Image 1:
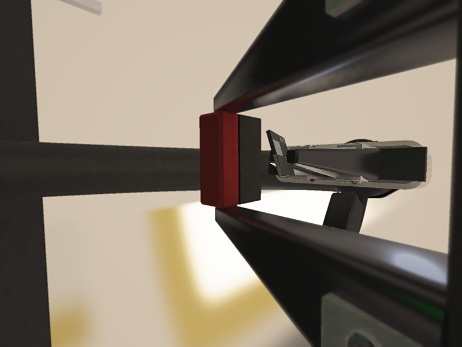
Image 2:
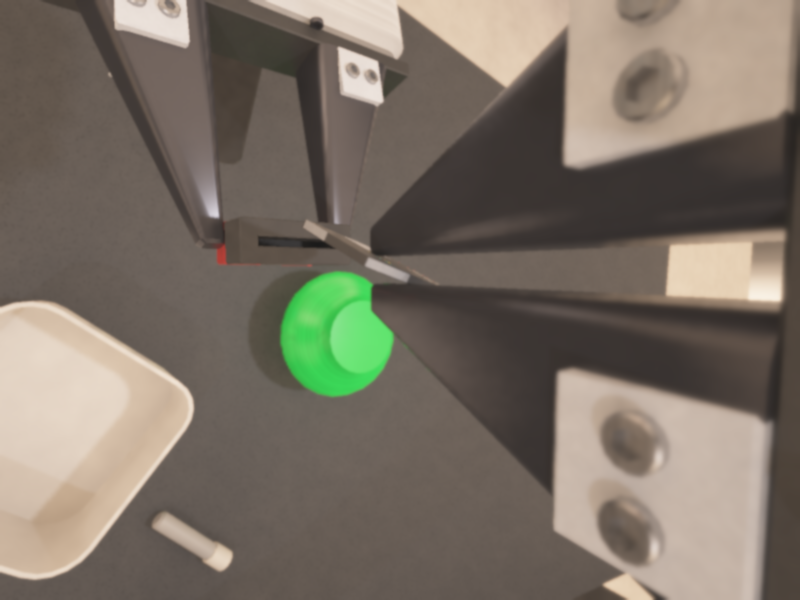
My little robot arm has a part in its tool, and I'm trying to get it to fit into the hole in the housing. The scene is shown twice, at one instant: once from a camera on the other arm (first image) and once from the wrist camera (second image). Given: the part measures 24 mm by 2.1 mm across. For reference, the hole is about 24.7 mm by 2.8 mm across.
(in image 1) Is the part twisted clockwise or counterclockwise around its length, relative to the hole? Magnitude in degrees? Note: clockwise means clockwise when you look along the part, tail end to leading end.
clockwise, 18 deg
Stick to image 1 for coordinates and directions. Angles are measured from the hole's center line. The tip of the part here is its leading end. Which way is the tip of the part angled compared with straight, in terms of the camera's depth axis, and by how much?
Toward the camera, 18°
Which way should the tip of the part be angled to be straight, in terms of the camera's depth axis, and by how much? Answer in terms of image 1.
Away from the camera, 18°
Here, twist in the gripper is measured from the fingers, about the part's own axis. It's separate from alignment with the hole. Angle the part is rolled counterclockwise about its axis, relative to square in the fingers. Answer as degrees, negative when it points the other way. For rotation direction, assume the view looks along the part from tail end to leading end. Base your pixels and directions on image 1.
-18
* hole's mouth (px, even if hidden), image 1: (250, 159)
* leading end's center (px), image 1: (274, 152)
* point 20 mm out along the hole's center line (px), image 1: (275, 159)
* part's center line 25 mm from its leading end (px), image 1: (285, 156)
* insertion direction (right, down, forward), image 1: [-0.69, 0.05, -0.72]
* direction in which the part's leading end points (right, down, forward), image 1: [-0.43, 0.00, -0.90]
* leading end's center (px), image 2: (342, 239)
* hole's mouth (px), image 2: (300, 242)
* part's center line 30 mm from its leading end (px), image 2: (405, 276)
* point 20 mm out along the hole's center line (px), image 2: (334, 238)
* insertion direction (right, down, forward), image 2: [-0.62, -0.06, 0.78]
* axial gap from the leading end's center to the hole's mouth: 18.8 mm
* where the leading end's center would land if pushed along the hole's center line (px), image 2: (310, 243)
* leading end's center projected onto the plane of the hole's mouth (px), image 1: (250, 152)
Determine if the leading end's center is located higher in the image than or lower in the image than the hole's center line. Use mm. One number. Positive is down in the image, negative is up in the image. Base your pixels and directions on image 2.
0.5
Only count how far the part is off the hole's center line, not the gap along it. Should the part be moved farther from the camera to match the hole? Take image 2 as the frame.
No
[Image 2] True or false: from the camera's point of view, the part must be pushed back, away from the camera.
False
